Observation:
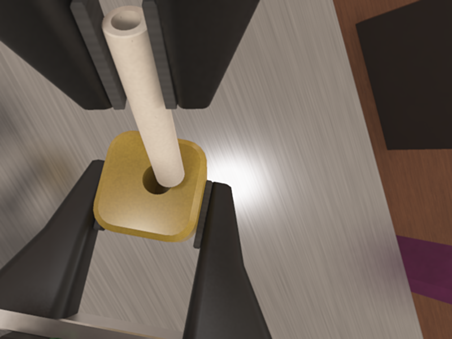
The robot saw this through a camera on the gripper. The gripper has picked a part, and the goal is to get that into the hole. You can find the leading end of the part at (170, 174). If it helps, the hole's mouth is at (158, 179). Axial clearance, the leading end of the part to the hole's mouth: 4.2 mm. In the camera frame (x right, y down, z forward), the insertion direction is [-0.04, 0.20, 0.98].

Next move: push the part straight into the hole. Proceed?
No. Tilt the part's back end 3 degrees right and 18 degrees down in the image, pivoting on its tip. Shift the part 4.1 mm left and 0.6 mm down in the image. Then guide it straight in.

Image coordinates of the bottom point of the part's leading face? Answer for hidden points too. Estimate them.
(169, 187)

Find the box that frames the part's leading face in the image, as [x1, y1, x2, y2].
[156, 162, 184, 187]

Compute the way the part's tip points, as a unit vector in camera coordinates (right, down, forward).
[0.01, 0.50, 0.86]

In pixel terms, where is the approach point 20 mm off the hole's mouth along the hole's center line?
(146, 164)

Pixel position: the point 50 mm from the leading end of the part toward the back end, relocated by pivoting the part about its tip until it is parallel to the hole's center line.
(134, 110)

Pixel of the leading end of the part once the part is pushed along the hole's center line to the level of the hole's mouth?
(171, 177)
